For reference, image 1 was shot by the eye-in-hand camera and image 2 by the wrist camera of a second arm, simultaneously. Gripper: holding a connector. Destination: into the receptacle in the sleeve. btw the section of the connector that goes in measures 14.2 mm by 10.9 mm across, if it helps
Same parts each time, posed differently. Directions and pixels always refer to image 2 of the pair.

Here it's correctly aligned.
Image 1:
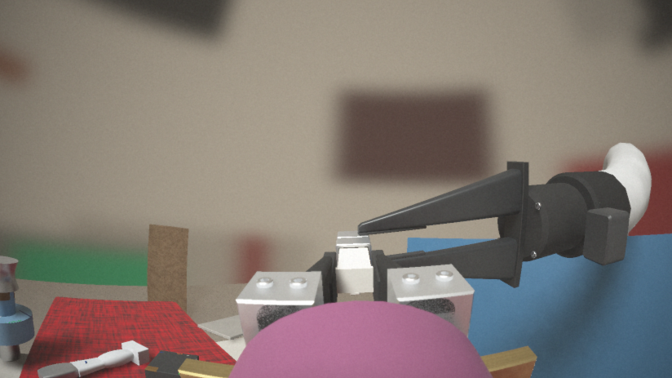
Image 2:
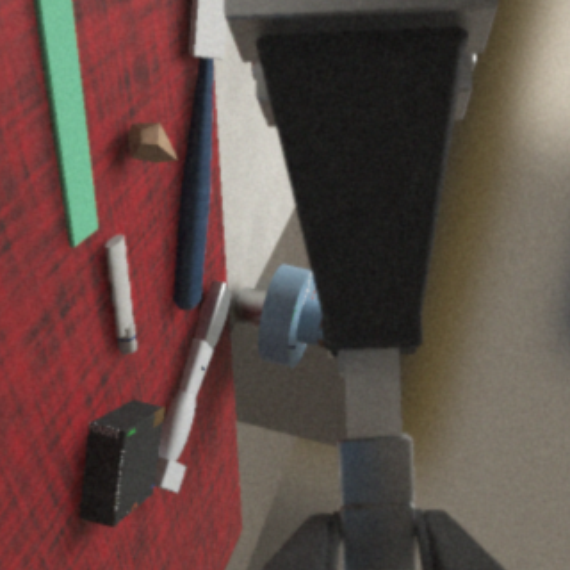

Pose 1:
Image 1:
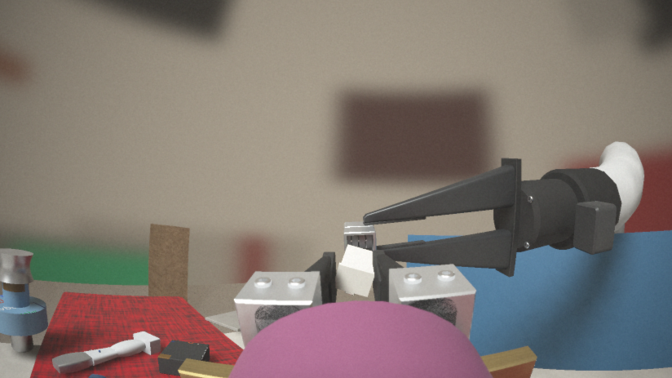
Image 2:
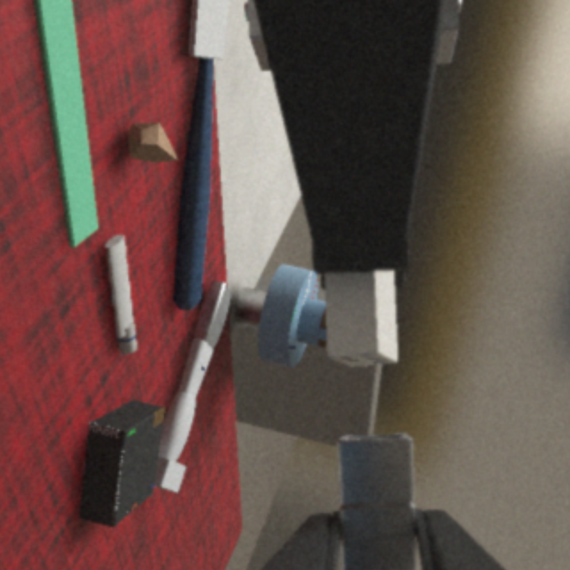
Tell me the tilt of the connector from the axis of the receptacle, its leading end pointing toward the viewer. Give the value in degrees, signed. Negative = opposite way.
+6

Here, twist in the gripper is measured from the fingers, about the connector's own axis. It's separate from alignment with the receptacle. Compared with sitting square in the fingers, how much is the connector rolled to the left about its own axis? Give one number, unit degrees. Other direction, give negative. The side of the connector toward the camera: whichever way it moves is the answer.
+17

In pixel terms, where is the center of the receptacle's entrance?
(374, 436)

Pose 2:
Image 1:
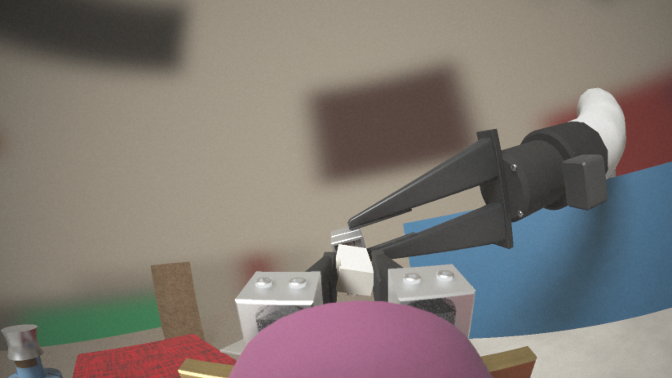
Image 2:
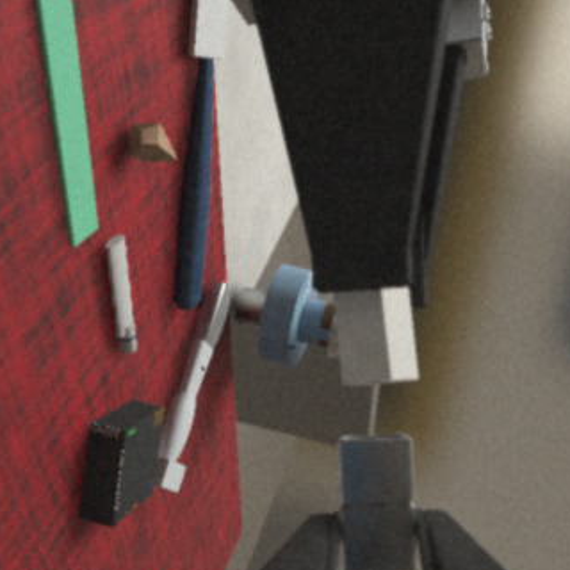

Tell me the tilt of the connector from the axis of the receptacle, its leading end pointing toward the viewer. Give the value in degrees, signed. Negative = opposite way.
0

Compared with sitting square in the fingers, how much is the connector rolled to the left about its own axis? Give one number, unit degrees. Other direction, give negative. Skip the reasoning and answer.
+14

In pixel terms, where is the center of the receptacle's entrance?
(374, 436)

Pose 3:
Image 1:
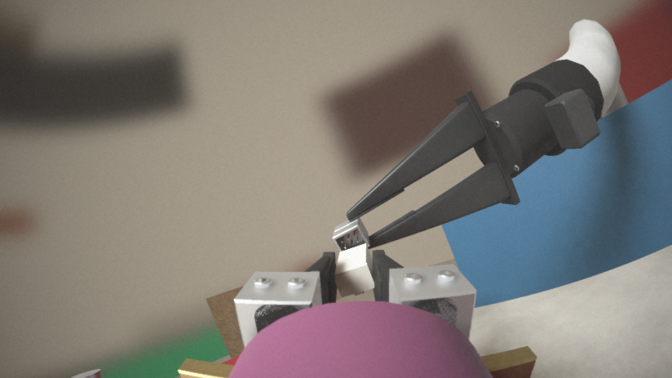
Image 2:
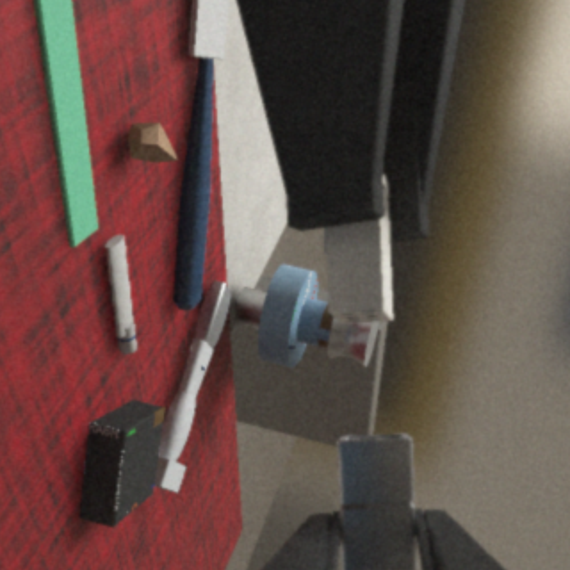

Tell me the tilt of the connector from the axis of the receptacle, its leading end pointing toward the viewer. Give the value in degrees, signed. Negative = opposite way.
+2

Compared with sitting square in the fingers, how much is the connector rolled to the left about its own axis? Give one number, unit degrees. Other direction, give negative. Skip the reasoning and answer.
-18

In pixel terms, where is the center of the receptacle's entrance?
(374, 436)

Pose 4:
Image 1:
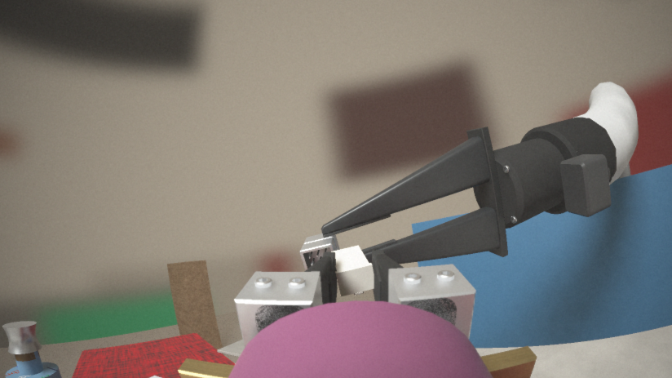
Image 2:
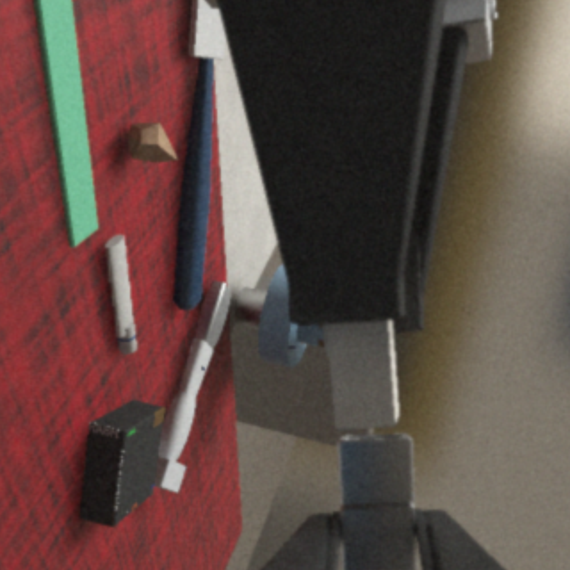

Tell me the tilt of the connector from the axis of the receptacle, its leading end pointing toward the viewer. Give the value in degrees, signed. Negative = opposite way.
-8

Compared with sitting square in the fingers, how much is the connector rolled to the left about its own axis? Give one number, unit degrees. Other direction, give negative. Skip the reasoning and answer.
-9

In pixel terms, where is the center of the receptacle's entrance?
(374, 436)
